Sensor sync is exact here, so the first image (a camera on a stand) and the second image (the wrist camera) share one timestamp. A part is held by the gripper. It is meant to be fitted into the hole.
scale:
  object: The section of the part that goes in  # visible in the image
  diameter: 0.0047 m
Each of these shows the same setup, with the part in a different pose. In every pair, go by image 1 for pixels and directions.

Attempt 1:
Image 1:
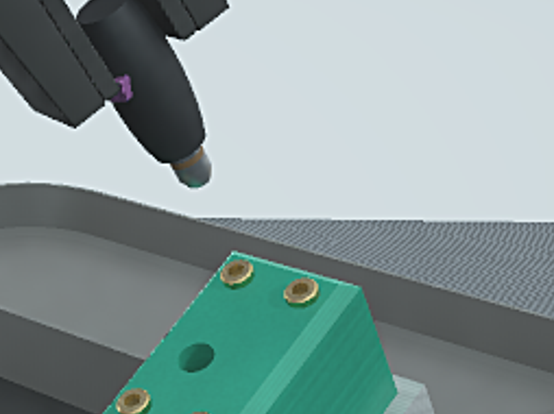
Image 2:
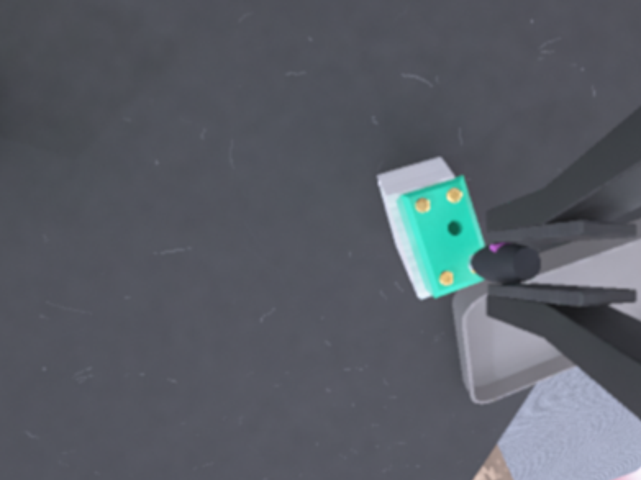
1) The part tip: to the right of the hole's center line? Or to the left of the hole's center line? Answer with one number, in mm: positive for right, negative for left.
10
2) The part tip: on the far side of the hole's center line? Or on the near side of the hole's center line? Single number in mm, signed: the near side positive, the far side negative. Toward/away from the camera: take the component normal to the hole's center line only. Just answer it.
-3

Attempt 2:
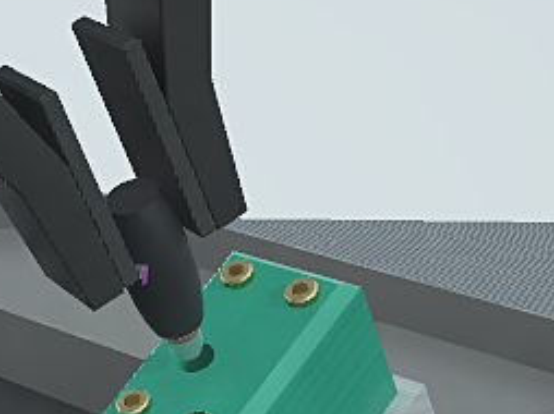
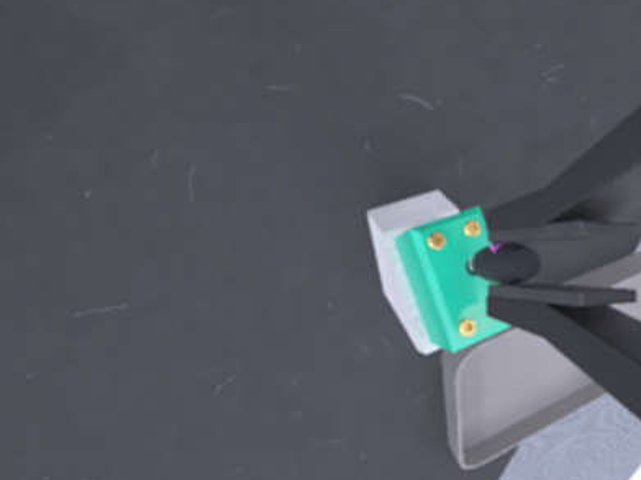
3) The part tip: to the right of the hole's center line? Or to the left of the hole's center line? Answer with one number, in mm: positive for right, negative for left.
0
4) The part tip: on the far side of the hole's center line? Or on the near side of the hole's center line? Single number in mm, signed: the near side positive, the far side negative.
1

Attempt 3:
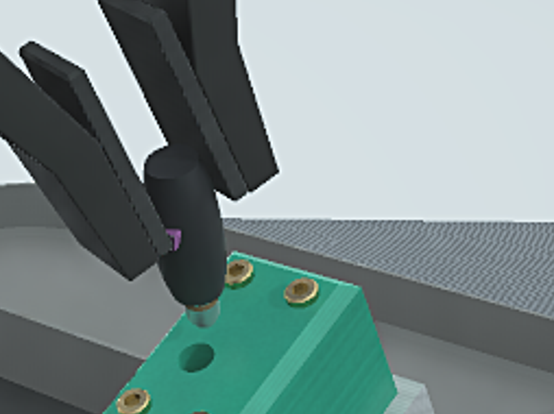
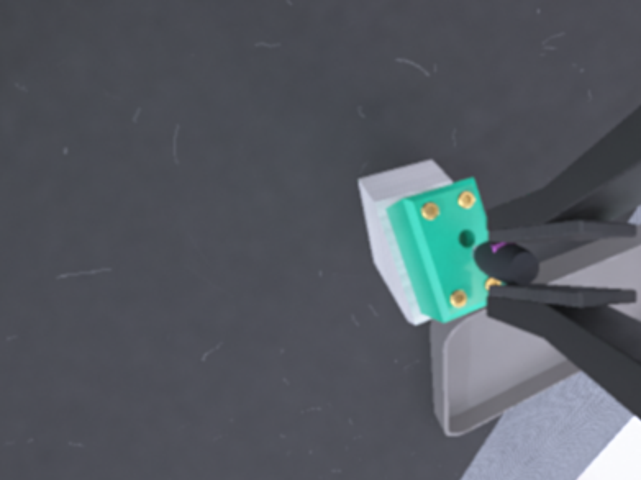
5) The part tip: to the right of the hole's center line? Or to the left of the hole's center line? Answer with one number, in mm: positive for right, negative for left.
3
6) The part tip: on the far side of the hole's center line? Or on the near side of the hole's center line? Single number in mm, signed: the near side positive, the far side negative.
-3

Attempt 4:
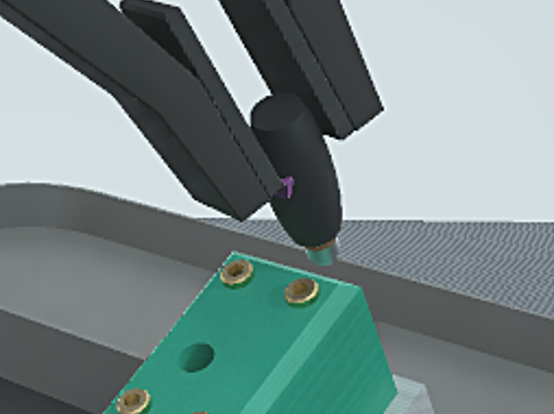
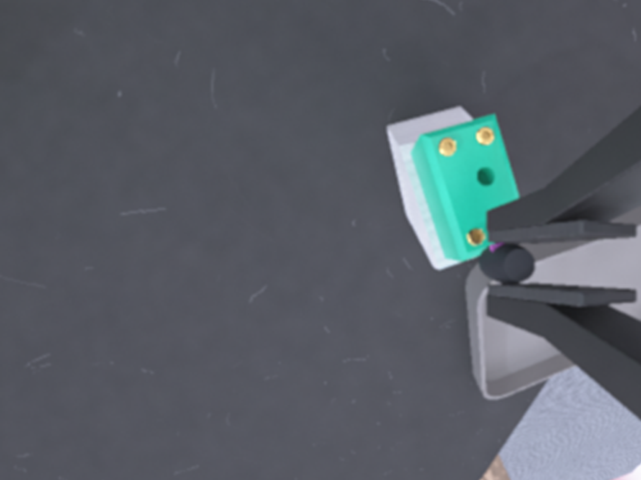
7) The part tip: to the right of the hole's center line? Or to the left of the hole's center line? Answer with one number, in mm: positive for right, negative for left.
22
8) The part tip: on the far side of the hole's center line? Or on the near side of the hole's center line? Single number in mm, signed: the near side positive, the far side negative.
-8

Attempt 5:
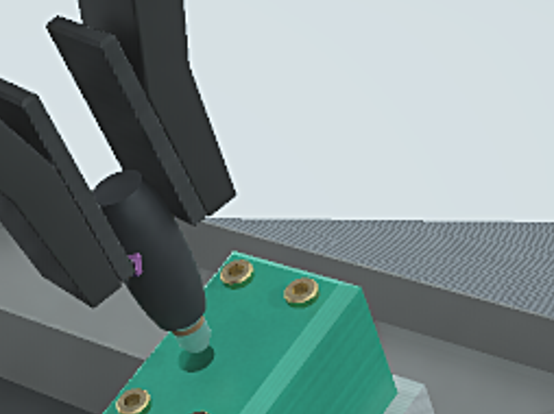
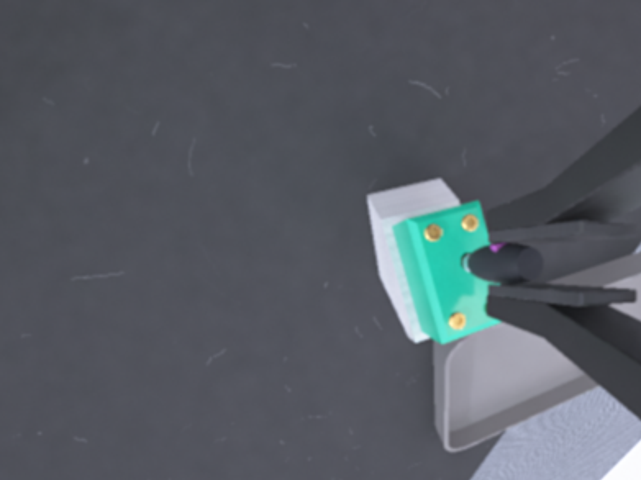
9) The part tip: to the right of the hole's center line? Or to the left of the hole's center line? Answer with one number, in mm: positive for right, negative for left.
1
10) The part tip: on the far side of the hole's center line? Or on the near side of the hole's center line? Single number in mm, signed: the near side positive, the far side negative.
1
